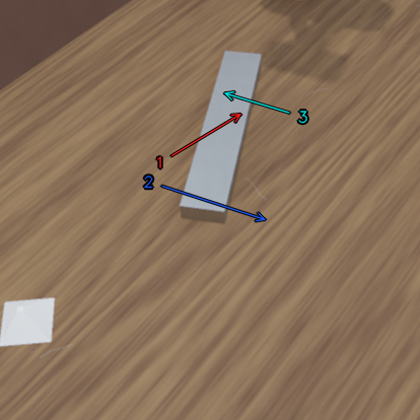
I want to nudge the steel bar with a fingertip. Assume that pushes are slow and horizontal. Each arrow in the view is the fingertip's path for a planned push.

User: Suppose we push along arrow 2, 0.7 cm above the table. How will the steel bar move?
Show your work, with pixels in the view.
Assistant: The push goes from (162, 186) to (264, 219).
In the view, it goes mostly right.
The center of mass is at (224, 128).
The push's line passes below the center of mass.
Pushing right, below the center of mass, turns it counterclockwise.
Answer: It slides, and turns counterclockwise by about 30° (seen from above).
